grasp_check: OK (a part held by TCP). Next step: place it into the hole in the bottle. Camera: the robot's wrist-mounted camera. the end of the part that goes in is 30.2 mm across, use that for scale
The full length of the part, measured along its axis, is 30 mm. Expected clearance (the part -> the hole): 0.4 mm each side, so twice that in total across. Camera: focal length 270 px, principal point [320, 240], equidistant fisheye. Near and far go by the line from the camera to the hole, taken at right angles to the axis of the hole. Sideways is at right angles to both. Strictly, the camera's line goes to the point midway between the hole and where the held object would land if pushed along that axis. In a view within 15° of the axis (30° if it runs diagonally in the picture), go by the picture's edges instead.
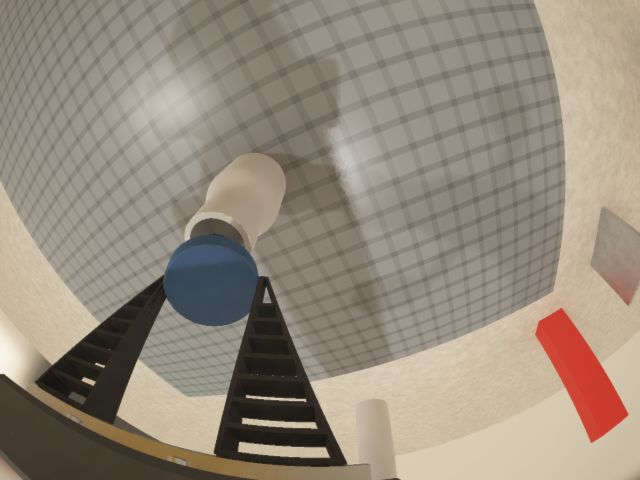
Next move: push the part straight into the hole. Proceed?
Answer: No. Swing the part's back end 9.9° left and 13.9° farther from the camera, pivoting on its leading end. Shift the part 2.3 mm left and 3.7 mm closer to the camera. Then push it straight in.

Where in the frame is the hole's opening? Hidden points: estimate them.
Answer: [216, 244]

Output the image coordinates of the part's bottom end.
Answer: [214, 257]

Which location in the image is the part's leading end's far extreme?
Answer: [205, 276]

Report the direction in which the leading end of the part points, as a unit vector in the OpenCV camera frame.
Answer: [-0.28, -0.42, 0.86]

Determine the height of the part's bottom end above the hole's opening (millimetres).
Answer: 4.8 mm

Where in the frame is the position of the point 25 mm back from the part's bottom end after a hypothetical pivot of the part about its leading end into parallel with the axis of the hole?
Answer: [198, 289]

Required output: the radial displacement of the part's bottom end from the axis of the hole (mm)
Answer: 4.3 mm
